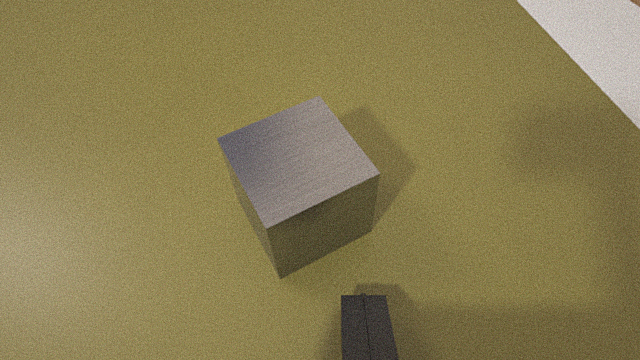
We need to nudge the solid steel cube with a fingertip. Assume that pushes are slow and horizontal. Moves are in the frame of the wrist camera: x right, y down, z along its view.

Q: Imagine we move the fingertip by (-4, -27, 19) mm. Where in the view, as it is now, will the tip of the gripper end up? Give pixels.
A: (346, 222)

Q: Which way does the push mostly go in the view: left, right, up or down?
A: up

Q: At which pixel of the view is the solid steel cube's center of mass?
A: (299, 188)

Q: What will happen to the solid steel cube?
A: It slides, and turns counterclockwise by about 15° (seen from above).

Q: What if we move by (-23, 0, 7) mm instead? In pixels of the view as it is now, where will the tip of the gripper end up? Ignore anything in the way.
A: (297, 301)

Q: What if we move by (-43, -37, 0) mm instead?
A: (235, 198)
